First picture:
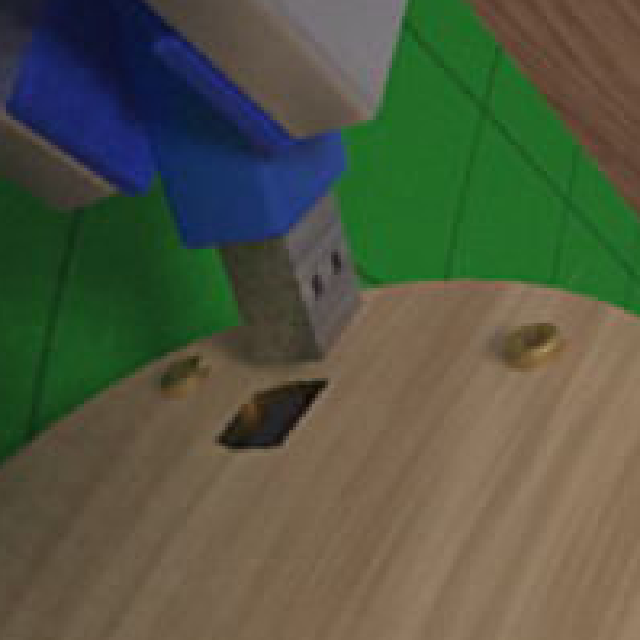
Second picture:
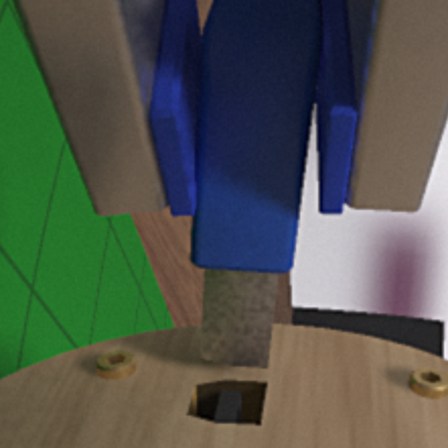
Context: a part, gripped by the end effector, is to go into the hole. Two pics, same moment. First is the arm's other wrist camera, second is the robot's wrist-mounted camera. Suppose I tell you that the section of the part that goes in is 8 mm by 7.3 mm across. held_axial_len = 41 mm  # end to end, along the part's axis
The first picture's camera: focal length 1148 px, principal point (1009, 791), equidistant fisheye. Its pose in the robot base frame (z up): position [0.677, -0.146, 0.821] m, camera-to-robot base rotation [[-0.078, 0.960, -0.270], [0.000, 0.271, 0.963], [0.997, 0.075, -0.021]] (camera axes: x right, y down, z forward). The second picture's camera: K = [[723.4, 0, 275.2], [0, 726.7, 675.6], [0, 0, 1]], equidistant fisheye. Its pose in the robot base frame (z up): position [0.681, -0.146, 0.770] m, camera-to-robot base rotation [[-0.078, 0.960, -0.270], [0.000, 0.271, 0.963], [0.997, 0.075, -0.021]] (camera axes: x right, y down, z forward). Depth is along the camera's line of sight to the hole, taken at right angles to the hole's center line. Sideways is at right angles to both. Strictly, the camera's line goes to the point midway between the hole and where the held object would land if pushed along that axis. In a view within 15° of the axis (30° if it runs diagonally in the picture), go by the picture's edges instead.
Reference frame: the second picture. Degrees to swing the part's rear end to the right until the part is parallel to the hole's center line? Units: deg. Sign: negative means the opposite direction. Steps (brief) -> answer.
Tip at (235, 349)
30 mm back along its center line: (258, 83)
If it were straight, that would be at (234, 81)
The difference has a component of 23.3 px to the right
At about 11.13 px/mm, that's 23.3 / 11.13 = 2.1 mm
Its rear end leans asin(2.1 / 30) = 4° that way, so its tip points to the left
=> -4
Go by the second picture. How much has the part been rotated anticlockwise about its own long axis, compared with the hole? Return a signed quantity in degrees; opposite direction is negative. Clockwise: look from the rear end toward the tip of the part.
4
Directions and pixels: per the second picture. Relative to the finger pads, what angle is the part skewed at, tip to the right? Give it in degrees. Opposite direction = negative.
-6
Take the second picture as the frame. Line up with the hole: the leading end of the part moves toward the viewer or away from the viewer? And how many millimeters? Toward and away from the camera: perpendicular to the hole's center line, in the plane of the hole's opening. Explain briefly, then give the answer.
The second picture: tip at (235, 349), hole at (227, 400)
The first picture: tip at (306, 336), hole at (268, 415)
Let g be the gap along the axis, d the offset away from the second picture's camera, and s the offset to the right in the second picture
s ≈ 0.9 mm
In the second picture it looks 5.8 mm out along the axis: 0.84 g + 0.55 d = 5.8
In the first picture it looks 5.5 mm across the axis (right is positive): 0.61 d + 0.79 s = 5.5
Solving: g = 1.8 mm, d = 7.9 mm
=> toward, 7.9 mm
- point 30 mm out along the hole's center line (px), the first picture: (129, 63)
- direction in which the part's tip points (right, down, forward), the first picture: [-0.10, 0.57, 0.82]
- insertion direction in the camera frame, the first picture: [-0.03, 0.58, 0.82]
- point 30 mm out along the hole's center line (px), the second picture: (224, 114)
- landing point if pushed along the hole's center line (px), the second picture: (235, 363)
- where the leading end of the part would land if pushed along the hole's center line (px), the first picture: (314, 355)
